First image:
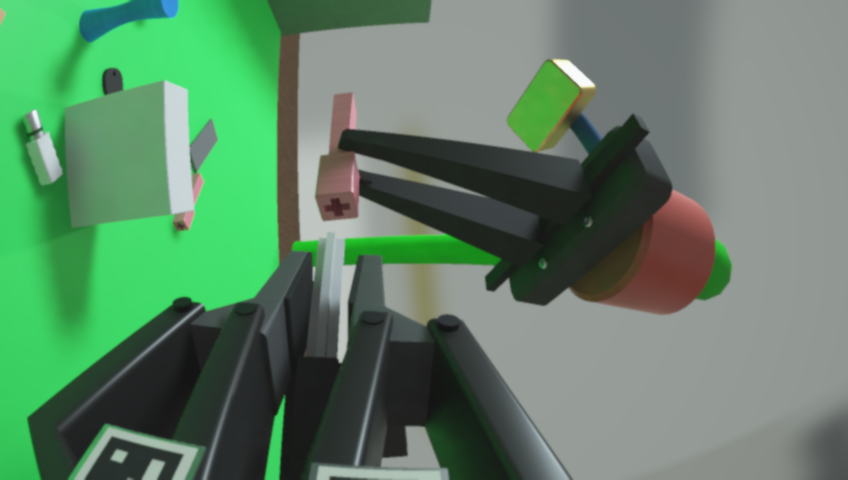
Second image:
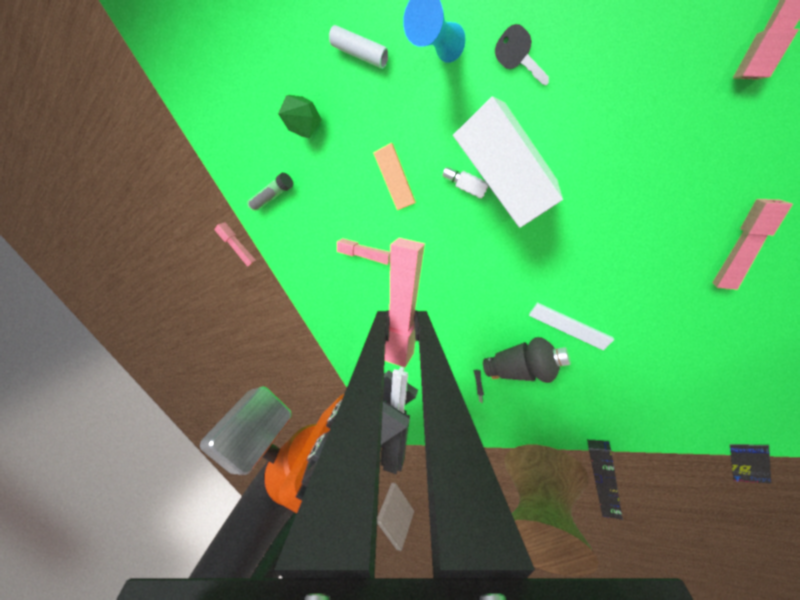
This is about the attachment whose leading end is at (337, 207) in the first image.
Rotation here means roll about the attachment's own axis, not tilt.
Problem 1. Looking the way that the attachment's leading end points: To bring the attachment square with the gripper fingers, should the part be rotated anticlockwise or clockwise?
Anticlockwise
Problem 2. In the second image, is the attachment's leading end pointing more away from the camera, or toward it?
Away
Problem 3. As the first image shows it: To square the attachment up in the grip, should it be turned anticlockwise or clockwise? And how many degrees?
24° clockwise
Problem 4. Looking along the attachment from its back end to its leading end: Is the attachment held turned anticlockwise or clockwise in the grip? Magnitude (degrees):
24° clockwise
